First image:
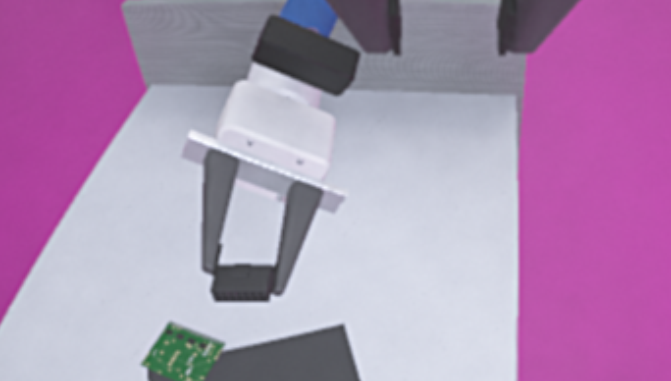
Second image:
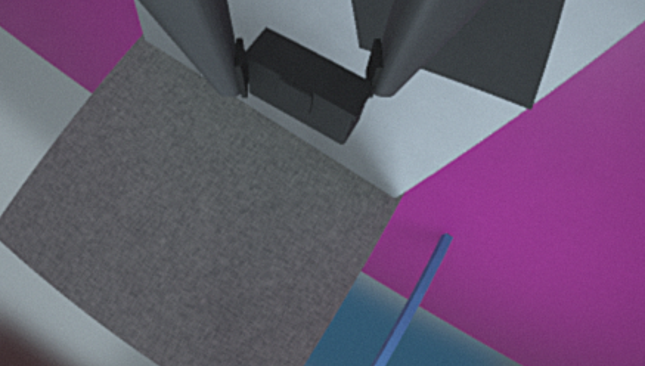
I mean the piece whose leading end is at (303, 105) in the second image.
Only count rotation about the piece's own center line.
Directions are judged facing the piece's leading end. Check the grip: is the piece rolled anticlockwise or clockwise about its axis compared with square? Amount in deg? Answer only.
anticlockwise, 31.4°

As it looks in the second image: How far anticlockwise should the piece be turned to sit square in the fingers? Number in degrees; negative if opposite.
31.4

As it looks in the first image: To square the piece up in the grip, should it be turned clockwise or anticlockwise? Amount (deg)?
clockwise, 31.4°

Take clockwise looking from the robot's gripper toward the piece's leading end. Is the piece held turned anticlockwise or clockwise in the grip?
clockwise
